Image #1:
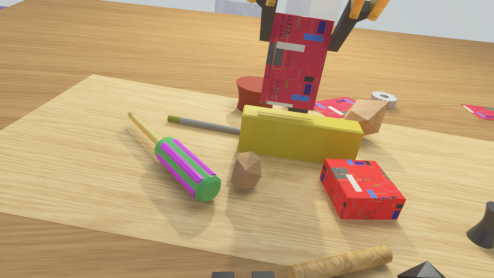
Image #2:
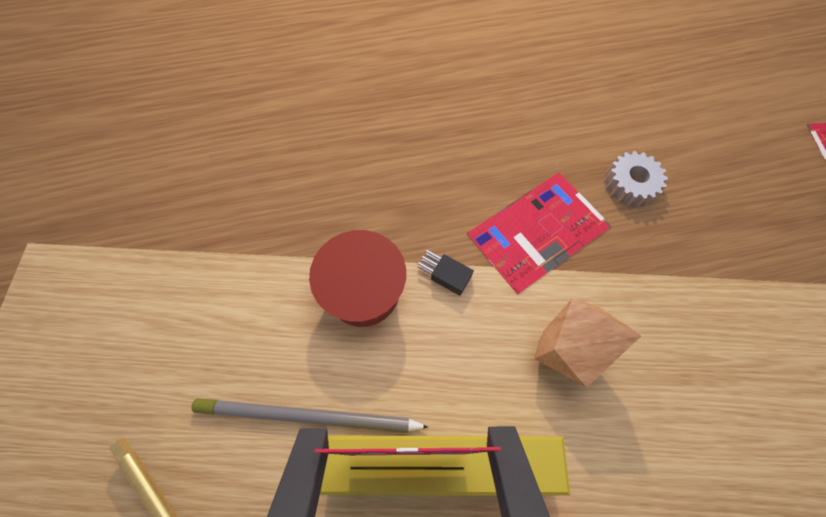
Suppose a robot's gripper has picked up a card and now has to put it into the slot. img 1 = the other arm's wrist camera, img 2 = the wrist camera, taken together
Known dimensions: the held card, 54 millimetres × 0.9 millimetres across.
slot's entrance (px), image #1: (284, 115)
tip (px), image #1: (286, 106)
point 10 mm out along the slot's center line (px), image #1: (286, 106)
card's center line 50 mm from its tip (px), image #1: (296, 56)
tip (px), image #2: (408, 453)
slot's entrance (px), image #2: (407, 468)
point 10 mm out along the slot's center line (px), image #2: (407, 469)
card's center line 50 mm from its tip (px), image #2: (408, 452)
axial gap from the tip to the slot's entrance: 7.2 mm
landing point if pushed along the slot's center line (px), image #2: (408, 453)
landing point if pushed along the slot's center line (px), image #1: (285, 113)
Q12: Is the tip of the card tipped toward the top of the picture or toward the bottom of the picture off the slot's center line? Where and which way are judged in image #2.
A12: down
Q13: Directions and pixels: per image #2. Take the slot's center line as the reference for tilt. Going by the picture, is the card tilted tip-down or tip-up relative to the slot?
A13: tip-down
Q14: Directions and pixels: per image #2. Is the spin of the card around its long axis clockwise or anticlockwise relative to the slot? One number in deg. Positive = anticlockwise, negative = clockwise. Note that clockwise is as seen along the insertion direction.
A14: 1
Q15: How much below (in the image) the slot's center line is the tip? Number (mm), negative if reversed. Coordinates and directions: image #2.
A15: -6.5
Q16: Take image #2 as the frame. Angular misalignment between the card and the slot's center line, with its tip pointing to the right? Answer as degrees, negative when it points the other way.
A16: 0
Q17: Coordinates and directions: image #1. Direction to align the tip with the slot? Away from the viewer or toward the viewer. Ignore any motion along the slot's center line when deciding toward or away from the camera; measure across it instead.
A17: toward
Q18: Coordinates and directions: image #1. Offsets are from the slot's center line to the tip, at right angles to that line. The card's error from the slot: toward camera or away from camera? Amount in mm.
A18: Away from camera, 6.5 mm.
